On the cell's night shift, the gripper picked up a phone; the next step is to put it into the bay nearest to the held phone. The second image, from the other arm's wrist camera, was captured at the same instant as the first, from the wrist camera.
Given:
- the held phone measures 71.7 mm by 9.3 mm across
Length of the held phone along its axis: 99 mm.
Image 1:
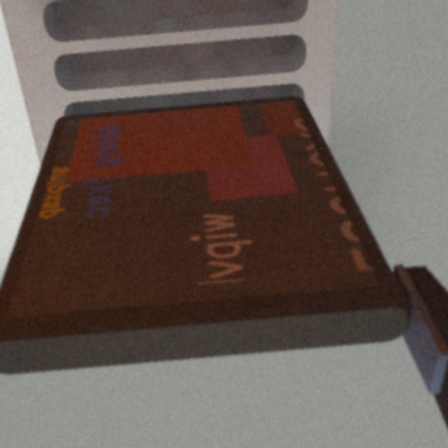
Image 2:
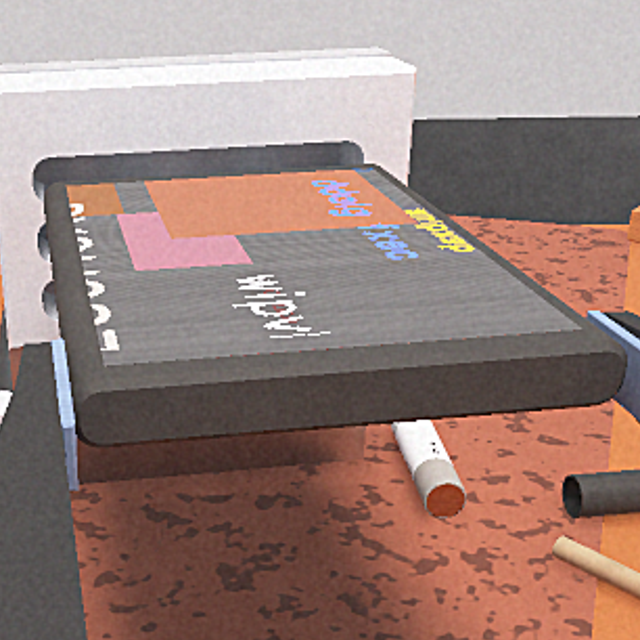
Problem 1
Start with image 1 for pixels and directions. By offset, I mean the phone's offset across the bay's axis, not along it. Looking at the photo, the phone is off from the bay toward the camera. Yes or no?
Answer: Yes
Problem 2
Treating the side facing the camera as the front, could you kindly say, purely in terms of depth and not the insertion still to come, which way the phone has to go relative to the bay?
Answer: Toward the back
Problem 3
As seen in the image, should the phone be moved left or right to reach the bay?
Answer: Right
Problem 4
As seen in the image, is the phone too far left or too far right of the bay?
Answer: Too far left
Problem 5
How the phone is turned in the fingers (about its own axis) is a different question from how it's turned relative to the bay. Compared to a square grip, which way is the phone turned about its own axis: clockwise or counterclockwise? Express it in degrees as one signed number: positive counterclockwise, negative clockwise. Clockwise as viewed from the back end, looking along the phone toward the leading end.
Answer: 1
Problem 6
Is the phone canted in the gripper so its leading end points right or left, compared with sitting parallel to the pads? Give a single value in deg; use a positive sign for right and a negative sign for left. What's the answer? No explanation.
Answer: 0
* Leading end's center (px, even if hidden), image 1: (181,120)
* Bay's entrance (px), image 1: (184,110)
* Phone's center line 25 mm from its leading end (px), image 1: (183,157)
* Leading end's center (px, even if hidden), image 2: (217,193)
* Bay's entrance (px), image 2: (201,172)
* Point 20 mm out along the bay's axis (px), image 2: (217,196)
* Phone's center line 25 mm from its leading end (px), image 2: (241,228)
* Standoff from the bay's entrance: 12 mm
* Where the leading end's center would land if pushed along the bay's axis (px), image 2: (206,179)
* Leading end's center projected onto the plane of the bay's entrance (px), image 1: (180,105)
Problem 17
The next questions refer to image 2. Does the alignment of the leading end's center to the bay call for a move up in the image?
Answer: Yes
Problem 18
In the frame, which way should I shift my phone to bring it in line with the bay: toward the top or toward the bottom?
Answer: top
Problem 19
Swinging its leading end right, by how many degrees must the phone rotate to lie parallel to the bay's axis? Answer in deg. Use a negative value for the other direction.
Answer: 0
